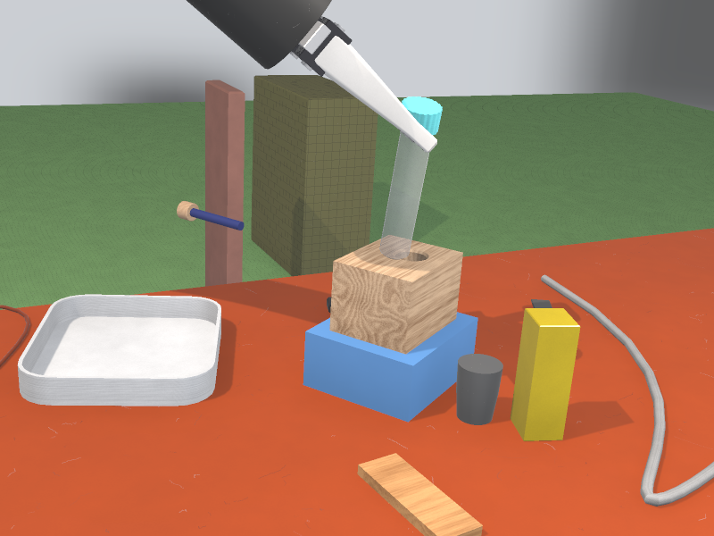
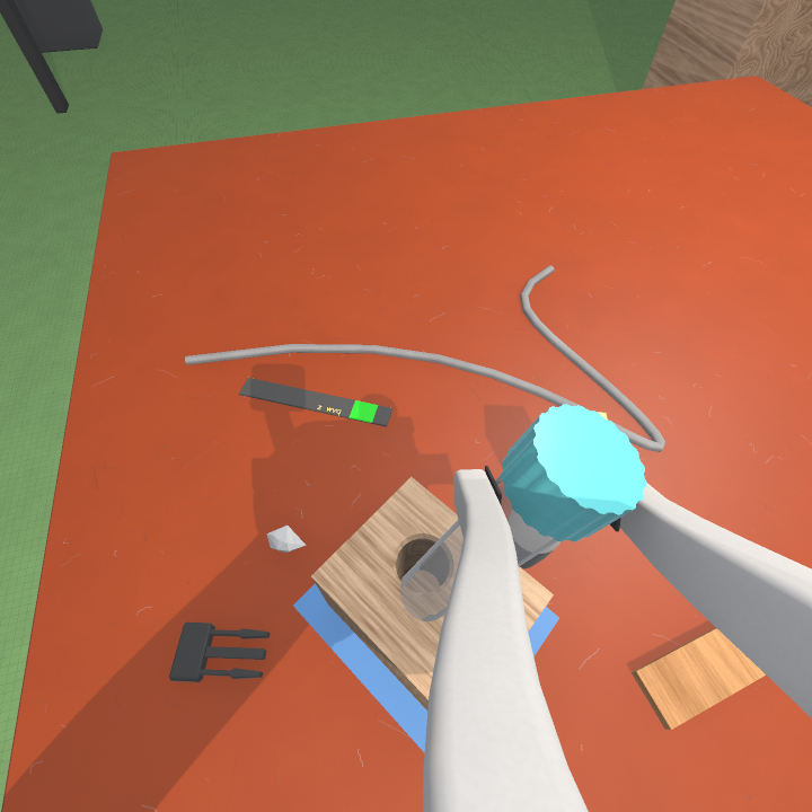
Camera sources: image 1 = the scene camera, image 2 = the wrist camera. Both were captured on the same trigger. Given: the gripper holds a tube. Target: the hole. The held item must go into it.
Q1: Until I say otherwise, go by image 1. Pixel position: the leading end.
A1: (394, 251)
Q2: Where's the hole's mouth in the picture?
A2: (410, 255)
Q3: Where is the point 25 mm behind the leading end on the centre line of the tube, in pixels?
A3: (400, 219)
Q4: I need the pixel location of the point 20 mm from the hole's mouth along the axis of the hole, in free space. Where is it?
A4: (413, 226)
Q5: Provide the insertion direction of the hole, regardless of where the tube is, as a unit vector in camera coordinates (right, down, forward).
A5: [-0.06, 0.94, 0.34]
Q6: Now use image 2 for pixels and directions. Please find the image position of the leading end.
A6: (425, 593)
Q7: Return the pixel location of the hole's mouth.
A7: (422, 563)
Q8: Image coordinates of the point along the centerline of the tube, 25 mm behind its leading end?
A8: (448, 574)
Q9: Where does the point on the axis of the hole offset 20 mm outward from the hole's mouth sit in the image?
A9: (425, 547)
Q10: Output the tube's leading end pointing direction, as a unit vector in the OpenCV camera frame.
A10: [-0.28, 0.57, 0.77]
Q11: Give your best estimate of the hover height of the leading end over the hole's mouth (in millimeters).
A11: 2.5 mm
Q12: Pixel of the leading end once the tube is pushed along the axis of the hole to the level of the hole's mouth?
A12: (424, 595)
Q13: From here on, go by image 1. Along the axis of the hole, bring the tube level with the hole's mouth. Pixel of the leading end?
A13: (393, 255)
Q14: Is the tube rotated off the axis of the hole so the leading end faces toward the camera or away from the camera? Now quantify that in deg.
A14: Away, 15°
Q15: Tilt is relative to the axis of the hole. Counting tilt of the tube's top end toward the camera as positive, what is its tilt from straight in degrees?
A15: 15°
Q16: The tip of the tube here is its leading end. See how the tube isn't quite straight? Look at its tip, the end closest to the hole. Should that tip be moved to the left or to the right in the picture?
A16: Right
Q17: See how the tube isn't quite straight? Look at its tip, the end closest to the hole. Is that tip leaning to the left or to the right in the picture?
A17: Left
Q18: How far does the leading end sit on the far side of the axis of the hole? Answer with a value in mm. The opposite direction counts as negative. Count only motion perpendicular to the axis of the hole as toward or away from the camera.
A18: -3.4
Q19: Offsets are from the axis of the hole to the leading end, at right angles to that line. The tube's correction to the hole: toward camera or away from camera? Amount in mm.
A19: Away from camera, 3.4 mm.
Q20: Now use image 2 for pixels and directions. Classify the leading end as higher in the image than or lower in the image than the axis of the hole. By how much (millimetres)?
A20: Lower, 11.7 mm
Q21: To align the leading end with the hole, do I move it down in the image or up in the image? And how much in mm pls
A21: Up, 11.7 mm
